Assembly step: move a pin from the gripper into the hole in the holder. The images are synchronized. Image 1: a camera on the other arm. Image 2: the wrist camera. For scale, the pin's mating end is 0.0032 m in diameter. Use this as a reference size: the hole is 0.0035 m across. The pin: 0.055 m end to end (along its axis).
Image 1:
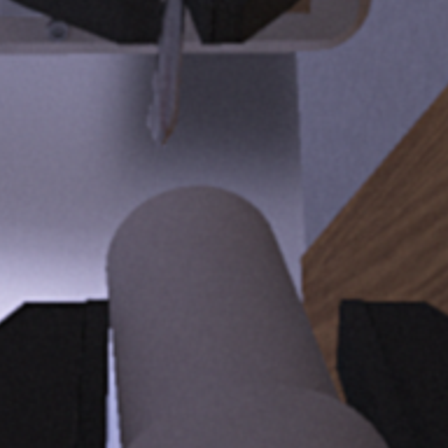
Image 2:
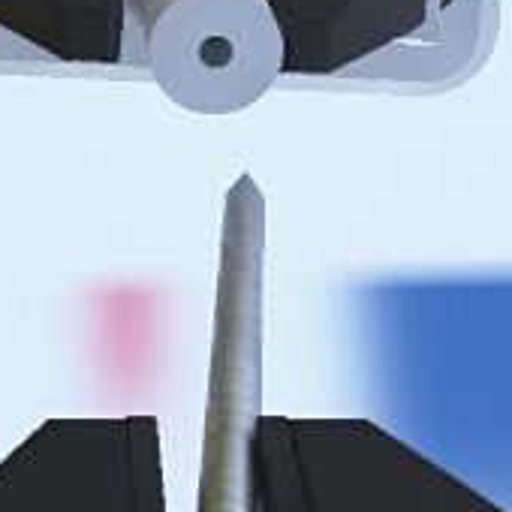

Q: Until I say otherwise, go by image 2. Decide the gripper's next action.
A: Tilt the pin's back end 9 deg right and 5 deg away from the camera, pivoting on its tip. Shift the pin 0.0006 m right and 0.0020 m towards the camera. Then push it straight in.
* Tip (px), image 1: (160, 146)
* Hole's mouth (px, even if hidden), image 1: (192, 264)
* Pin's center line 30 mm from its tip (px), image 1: (172, 25)
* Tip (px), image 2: (246, 174)
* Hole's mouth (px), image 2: (215, 52)
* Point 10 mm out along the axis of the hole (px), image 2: (228, 93)
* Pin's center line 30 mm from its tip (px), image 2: (233, 412)
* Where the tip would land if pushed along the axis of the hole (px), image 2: (215, 71)
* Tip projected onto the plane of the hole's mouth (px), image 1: (191, 288)
